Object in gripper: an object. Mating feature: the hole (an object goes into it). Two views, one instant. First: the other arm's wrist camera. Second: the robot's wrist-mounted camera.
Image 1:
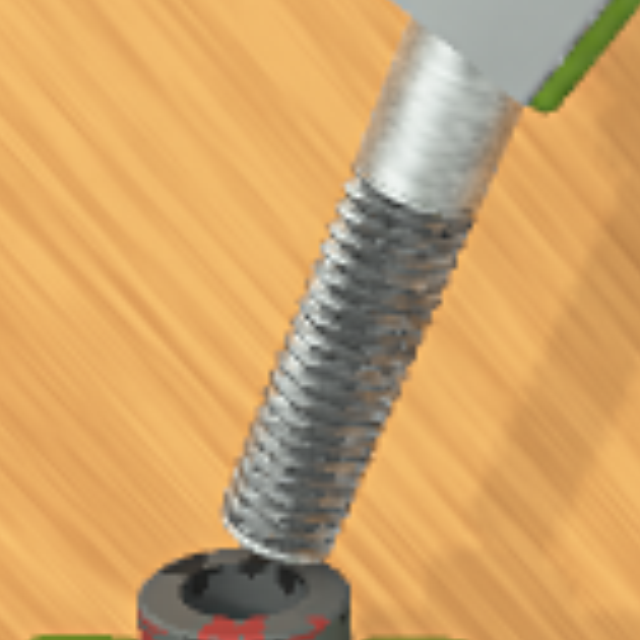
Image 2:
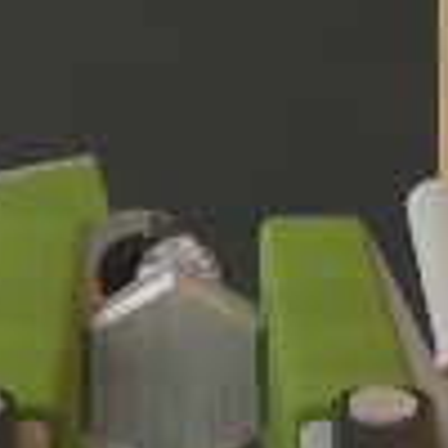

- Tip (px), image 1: (274,531)
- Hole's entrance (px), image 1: (243,589)
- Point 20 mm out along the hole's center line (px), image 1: (235,347)
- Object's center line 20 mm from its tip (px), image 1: (363,314)
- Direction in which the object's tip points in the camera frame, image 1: [-0.31, 0.80, 0.52]
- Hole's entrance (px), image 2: (138,274)
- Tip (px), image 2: (178,277)
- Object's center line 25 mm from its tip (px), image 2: (177,310)
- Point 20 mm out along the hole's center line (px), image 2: (134,230)
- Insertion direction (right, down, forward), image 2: [0.02, 0.33, 0.94]
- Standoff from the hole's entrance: 3.0 mm
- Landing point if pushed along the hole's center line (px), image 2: (178,283)
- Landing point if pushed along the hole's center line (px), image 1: (275,565)

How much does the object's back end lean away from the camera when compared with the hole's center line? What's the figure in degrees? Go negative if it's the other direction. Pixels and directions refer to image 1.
-7.6

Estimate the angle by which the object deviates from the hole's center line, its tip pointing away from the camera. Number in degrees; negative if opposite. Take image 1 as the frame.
+7.6

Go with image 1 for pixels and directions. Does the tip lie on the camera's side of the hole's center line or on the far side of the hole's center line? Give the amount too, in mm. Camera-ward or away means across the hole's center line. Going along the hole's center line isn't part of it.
4.3 mm to the far side

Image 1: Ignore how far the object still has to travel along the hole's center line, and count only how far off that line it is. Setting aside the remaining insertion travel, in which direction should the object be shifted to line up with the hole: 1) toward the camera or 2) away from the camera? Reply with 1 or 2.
1

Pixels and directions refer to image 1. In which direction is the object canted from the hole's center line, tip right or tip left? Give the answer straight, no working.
Left

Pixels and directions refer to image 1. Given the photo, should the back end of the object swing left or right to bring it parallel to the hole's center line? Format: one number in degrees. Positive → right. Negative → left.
-20.6
